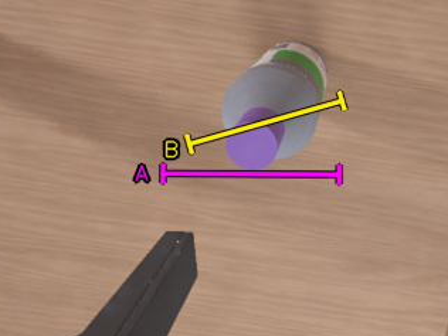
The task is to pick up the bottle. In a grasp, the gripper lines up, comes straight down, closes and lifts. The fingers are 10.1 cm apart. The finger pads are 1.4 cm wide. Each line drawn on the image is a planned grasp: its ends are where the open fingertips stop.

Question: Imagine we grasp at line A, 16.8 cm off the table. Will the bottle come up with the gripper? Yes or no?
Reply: No
